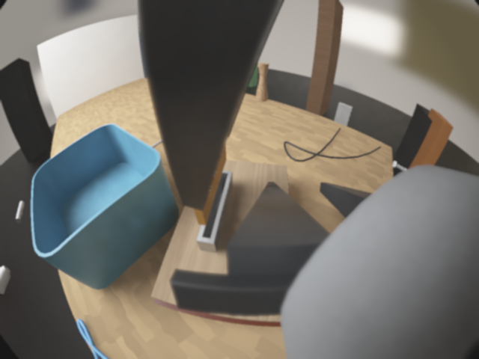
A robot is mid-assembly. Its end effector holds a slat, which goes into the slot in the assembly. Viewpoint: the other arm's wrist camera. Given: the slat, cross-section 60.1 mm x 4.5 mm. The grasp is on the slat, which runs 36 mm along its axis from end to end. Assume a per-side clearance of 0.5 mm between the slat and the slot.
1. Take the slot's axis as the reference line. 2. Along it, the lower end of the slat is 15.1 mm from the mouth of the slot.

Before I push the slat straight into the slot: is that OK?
Yes. It's lined up and straight, so push it straight in.
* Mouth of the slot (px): [216, 200]
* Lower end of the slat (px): [214, 186]
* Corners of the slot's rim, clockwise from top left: [221, 172], [228, 173], [210, 238], [201, 237]
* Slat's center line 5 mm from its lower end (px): [213, 181]
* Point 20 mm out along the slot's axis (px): [214, 181]
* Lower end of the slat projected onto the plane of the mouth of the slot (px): [216, 201]
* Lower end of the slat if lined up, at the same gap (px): [214, 186]
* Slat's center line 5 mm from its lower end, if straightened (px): [213, 181]
